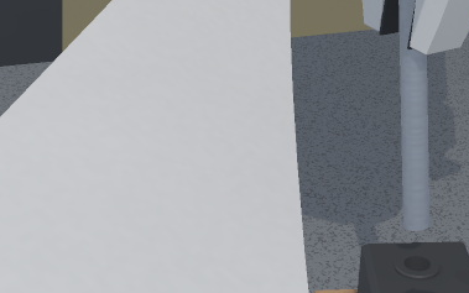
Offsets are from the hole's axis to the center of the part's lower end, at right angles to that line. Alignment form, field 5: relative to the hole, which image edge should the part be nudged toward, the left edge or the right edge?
Right edge

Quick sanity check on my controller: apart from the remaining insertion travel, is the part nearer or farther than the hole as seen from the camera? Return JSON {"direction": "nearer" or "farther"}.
{"direction": "farther"}

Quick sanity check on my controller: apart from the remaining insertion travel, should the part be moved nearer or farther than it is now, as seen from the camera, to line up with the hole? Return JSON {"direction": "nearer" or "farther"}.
{"direction": "nearer"}

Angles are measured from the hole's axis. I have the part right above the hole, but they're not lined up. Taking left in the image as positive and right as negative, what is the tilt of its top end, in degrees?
7°

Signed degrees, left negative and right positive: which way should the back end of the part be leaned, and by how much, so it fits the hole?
+7°

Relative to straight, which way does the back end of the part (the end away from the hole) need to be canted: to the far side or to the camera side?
Camera side

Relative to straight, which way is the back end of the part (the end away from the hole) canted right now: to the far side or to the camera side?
Far side
